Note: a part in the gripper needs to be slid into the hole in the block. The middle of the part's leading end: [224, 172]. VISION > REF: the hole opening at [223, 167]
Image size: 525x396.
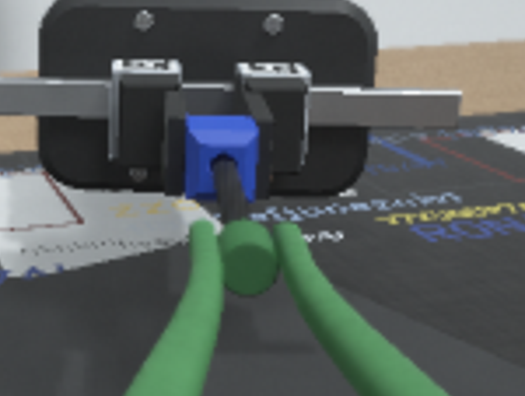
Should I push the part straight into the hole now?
Yes. It's lined up and straight, so slide it straight in.

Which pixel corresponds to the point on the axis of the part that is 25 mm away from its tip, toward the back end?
[234, 211]

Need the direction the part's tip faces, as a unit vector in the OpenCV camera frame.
[0.07, -0.27, 0.96]

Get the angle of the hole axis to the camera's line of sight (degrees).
16

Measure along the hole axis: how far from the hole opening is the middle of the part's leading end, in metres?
Can't tell exactly at this size: about 0.000 to 0.023 m. A closer look would help.

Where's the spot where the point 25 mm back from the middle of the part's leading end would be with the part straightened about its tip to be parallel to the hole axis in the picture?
[234, 211]

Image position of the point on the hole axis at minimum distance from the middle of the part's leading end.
[224, 173]

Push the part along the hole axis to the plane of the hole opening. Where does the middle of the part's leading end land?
[223, 166]

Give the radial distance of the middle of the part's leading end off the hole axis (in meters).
0.000

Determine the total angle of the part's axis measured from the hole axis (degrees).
0
